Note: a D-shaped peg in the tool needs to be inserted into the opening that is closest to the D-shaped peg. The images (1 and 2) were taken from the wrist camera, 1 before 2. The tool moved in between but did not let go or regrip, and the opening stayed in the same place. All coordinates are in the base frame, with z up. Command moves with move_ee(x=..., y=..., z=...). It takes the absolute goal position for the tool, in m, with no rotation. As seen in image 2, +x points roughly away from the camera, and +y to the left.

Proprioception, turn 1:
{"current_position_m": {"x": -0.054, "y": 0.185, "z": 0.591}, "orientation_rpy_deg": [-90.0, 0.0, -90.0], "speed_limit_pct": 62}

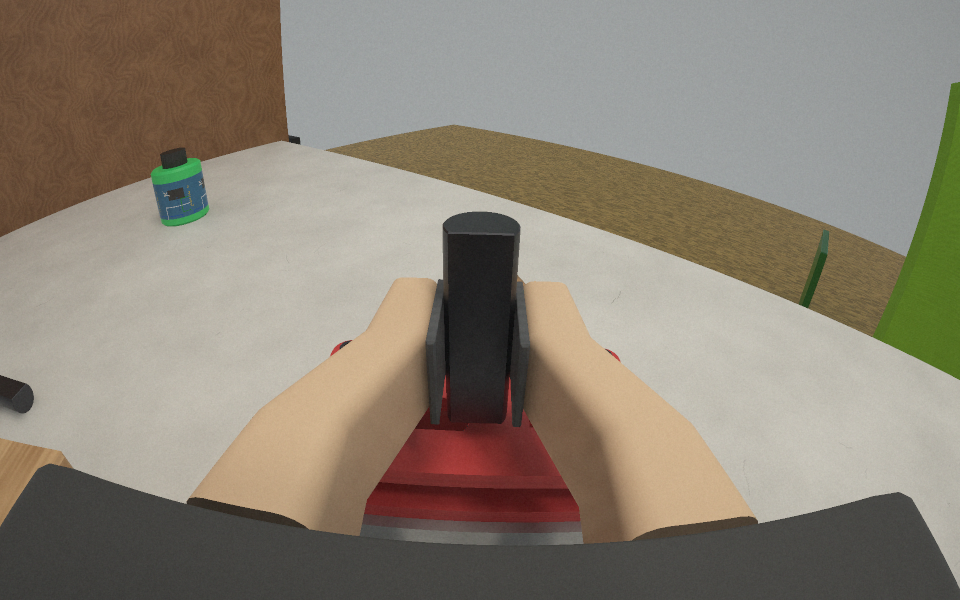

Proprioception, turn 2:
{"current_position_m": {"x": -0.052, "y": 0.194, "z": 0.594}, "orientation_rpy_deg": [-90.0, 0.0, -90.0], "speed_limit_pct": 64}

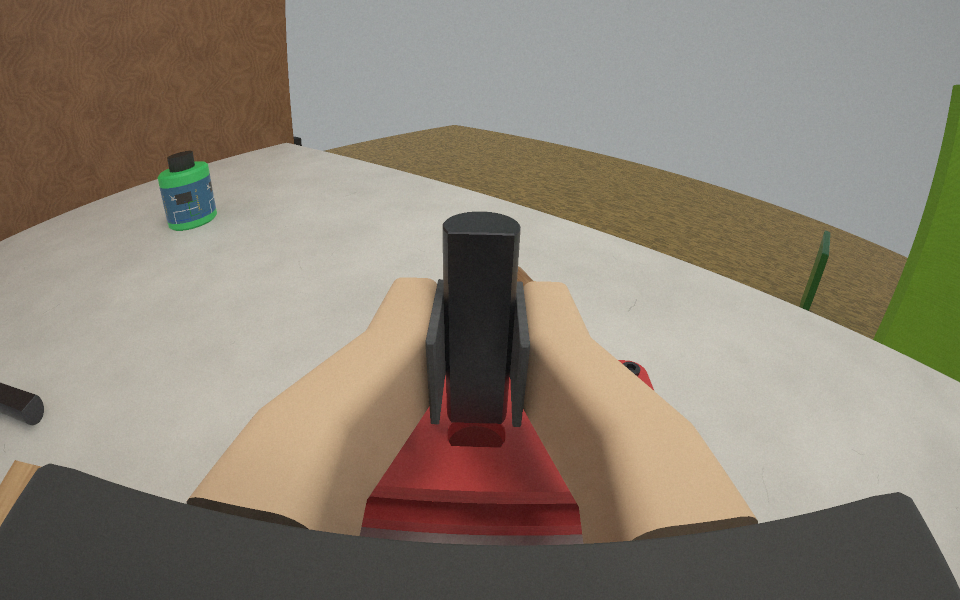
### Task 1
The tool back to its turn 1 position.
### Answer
move_ee(x=-0.054, y=0.185, z=0.591)

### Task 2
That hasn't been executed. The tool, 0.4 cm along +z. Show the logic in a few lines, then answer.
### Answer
Now at {"x": -0.052, "y": 0.194, "z": 0.594}
Move by {"x": 0.000, "y": 0.000, "z": 0.004}
x: -0.052 + 0.000 = -0.052
y: 0.194 + 0.000 = 0.194
z: 0.594 + 0.004 = 0.598
Final answer: move_ee(x=-0.052, y=0.194, z=0.598)
